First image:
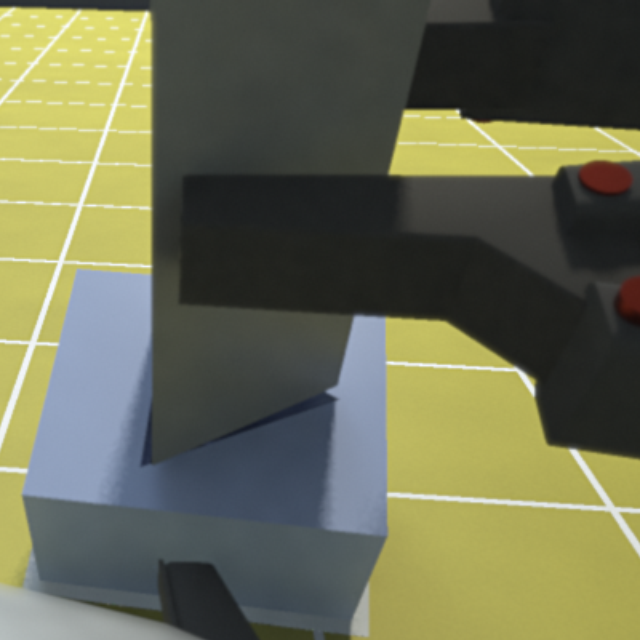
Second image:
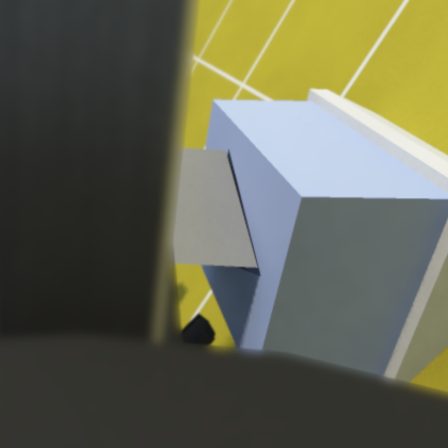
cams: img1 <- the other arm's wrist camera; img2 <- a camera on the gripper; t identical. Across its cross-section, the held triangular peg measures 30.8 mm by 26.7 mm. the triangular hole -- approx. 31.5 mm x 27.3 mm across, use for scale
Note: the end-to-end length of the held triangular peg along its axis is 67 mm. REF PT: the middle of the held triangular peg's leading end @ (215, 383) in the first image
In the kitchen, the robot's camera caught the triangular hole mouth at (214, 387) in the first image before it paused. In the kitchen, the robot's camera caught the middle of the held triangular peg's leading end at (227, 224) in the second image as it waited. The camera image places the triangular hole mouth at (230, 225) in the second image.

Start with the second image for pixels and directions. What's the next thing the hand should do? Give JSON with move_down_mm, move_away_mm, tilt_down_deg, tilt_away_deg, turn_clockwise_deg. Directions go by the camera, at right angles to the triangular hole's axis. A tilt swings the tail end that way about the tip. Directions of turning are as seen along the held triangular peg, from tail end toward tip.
{"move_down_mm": 0.1, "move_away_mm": 0.1, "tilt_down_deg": 2, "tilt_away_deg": 1, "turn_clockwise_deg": 6}
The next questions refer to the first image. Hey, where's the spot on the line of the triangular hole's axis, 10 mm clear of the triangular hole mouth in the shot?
(219, 342)
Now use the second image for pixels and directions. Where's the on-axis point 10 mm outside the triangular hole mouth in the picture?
(187, 224)
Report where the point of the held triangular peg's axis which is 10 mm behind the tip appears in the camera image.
(184, 222)
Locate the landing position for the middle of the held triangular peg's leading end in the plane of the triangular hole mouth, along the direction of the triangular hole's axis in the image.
(230, 224)
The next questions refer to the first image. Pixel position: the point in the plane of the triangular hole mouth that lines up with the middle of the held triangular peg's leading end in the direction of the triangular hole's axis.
(214, 387)
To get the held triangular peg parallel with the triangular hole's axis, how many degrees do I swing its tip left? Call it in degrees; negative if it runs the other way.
0
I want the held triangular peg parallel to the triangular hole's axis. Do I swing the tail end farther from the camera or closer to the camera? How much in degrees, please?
2° closer
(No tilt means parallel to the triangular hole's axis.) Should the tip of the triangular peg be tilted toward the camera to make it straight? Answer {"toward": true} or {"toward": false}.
{"toward": false}
